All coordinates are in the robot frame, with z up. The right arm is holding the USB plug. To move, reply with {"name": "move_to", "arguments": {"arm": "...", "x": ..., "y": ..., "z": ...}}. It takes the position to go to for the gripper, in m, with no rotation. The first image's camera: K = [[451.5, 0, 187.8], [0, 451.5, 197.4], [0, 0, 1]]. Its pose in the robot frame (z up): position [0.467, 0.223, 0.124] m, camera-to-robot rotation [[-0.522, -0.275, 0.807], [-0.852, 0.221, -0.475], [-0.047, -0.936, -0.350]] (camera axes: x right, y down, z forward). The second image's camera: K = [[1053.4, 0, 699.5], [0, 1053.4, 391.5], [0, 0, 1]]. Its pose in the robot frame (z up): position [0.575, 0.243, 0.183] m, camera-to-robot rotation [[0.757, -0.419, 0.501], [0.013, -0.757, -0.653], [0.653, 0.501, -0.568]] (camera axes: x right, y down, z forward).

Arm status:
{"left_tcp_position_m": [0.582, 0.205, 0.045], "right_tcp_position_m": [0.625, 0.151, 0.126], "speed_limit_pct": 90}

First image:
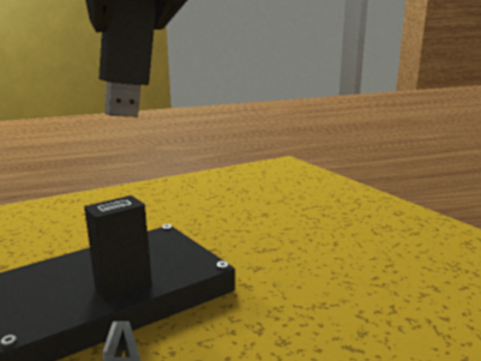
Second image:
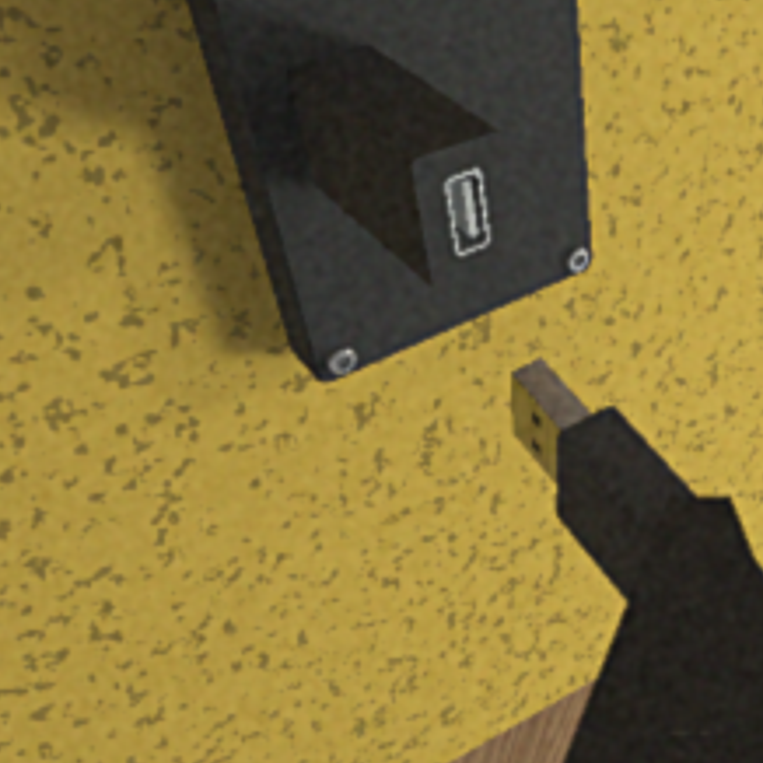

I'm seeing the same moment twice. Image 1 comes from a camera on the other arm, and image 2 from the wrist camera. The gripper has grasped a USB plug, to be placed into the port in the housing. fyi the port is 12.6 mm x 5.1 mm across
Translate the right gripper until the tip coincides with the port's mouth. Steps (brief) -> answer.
Now at [0.625, 0.151, 0.126]
Move by [0.017, 0.000, -0.041]
x: 0.625 + 0.017 = 0.642
y: 0.151 + 0.000 = 0.151
z: 0.126 - 0.041 = 0.085
Answer: {"name": "move_to", "arguments": {"arm": "right", "x": 0.642, "y": 0.151, "z": 0.085}}
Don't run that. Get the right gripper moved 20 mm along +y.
{"name": "move_to", "arguments": {"arm": "right", "x": 0.625, "y": 0.171, "z": 0.126}}
